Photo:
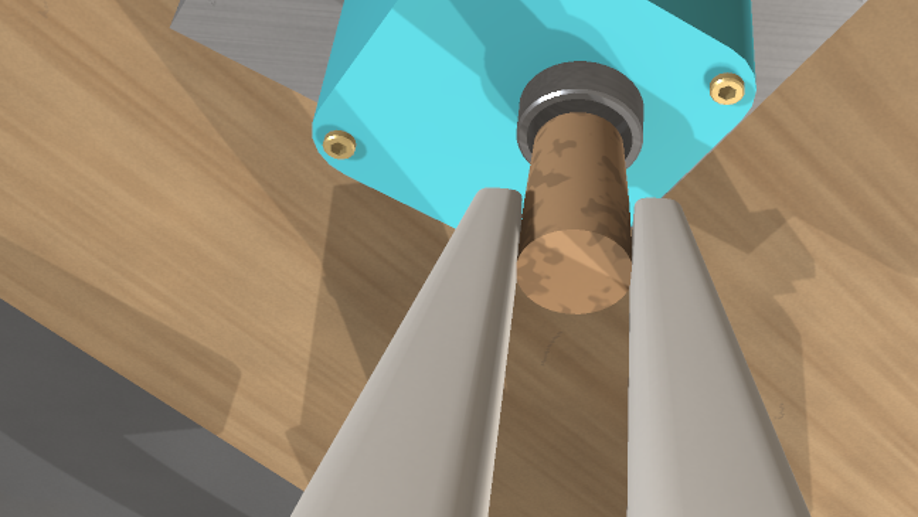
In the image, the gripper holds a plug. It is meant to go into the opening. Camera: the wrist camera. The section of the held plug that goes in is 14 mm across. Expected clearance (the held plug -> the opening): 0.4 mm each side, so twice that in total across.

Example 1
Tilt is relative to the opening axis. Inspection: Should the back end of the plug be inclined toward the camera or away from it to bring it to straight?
The back end should be inclined 3.2° away from the camera.

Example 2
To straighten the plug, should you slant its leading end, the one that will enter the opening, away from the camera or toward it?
toward

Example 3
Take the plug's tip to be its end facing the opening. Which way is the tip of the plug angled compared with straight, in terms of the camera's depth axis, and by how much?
Away from the camera, 3.2°
